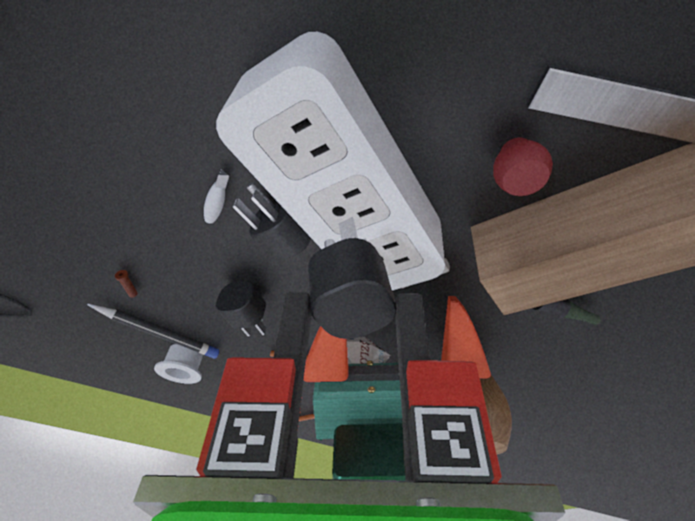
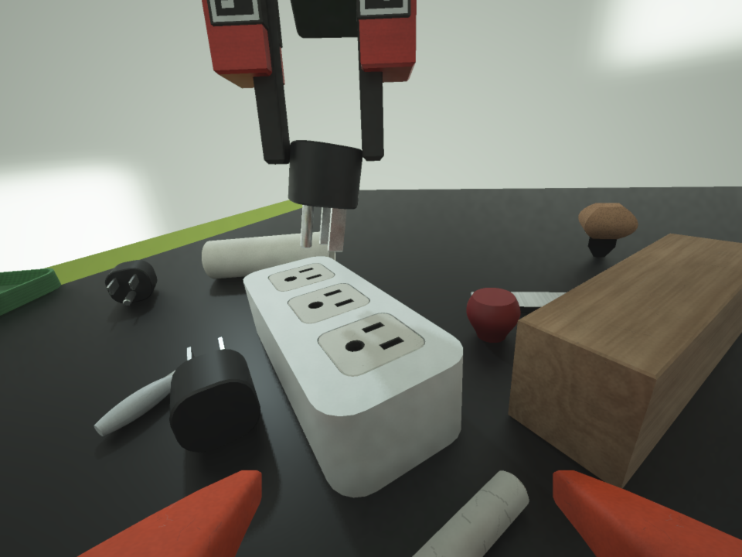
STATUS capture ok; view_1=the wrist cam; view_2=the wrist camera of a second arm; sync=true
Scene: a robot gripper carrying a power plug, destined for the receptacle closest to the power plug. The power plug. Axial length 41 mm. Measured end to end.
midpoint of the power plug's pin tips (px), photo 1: (341, 236)
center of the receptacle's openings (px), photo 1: (349, 207)
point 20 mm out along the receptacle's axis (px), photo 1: (345, 237)
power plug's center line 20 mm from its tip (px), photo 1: (347, 269)
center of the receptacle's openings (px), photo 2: (328, 301)
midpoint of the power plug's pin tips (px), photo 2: (319, 247)
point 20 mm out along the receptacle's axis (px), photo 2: (321, 259)
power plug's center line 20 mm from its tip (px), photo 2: (322, 200)
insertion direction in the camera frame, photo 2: [0.09, 0.91, 0.39]
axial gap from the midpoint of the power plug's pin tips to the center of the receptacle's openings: 23.8 mm
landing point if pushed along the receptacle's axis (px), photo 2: (327, 296)
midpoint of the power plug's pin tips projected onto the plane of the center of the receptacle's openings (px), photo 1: (347, 199)

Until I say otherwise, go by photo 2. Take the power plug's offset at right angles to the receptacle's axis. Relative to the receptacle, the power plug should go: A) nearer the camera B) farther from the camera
A

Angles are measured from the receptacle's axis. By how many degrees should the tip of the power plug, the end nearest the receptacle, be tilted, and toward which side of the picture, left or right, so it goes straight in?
13.1° to the right

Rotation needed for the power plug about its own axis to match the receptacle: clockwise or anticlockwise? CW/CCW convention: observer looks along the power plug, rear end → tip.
anticlockwise

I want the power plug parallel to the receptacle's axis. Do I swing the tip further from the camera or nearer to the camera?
further

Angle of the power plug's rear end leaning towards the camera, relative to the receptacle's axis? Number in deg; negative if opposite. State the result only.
-3.8

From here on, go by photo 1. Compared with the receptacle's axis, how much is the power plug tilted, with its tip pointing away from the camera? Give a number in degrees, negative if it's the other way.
7.9

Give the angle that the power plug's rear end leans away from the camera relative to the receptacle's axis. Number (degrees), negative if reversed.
-7.9

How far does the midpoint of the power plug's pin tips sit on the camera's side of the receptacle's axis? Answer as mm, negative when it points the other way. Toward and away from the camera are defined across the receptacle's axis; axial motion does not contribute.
4.5

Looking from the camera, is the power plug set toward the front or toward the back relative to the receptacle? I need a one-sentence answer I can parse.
It is set toward the front.
